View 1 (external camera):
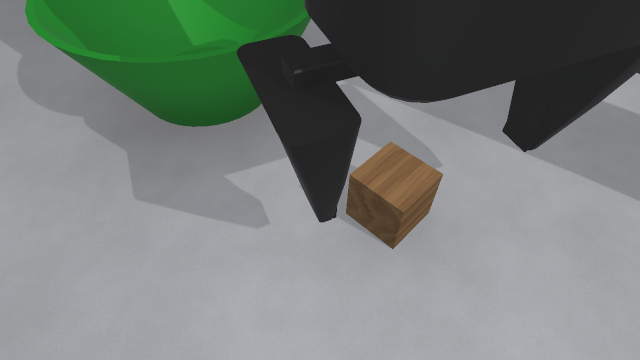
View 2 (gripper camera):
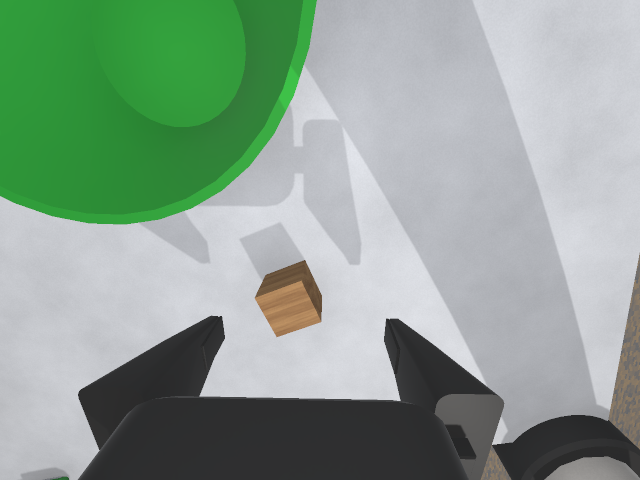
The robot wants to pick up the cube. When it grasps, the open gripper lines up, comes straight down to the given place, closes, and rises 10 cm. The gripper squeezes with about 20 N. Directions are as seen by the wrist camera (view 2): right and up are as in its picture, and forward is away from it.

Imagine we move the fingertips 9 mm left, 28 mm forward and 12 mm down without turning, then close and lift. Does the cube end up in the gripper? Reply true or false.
false

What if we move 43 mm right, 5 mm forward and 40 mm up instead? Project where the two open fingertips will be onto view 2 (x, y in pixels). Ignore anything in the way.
(306, 249) and (461, 251)
